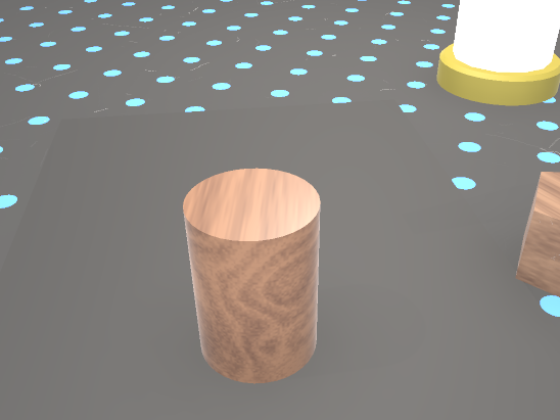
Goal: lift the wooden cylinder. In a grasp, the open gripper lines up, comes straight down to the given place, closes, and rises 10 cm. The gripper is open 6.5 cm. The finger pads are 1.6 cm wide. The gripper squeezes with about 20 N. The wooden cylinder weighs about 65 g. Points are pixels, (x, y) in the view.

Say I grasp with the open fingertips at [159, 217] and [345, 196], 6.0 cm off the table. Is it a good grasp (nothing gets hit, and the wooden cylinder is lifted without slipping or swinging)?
Yes
